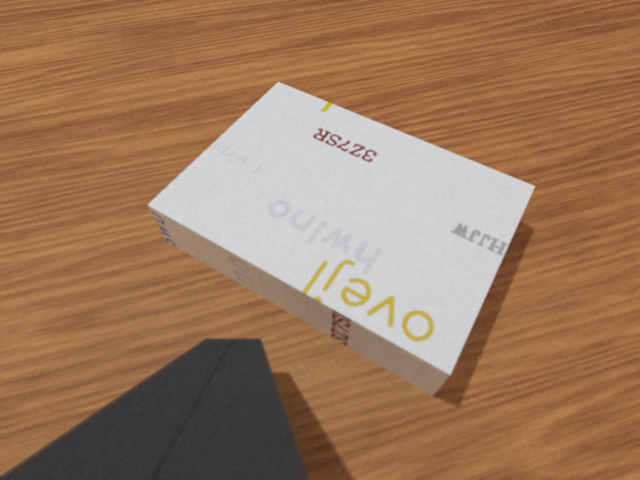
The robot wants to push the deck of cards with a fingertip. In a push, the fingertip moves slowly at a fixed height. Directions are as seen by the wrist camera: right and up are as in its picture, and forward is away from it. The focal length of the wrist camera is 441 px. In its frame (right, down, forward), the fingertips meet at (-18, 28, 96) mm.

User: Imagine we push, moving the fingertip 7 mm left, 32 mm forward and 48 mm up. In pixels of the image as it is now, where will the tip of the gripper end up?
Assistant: (231, 169)

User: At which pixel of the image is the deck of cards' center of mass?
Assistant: (343, 214)

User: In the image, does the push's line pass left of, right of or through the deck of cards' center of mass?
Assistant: Left of it

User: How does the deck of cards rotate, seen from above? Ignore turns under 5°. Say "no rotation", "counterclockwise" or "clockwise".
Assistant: clockwise

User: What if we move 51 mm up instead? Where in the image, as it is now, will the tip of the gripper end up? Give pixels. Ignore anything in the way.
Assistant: (236, 132)

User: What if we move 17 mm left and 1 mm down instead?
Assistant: (159, 374)
